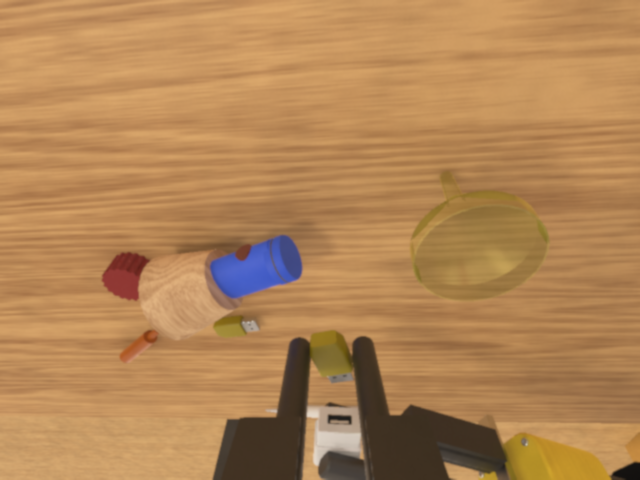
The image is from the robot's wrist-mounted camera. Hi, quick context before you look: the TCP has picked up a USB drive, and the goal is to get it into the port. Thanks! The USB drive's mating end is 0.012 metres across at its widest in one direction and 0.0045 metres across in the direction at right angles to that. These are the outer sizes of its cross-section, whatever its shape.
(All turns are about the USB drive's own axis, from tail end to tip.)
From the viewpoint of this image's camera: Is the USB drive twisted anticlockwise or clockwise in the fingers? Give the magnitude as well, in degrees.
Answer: anticlockwise, 1°
